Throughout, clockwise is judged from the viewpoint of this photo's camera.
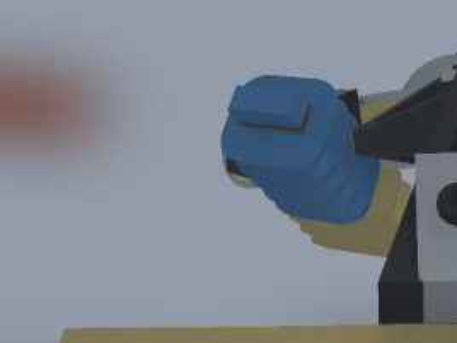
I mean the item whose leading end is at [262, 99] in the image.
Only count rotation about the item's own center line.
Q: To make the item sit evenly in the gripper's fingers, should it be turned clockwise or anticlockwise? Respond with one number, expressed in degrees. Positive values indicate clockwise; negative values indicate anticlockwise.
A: -13
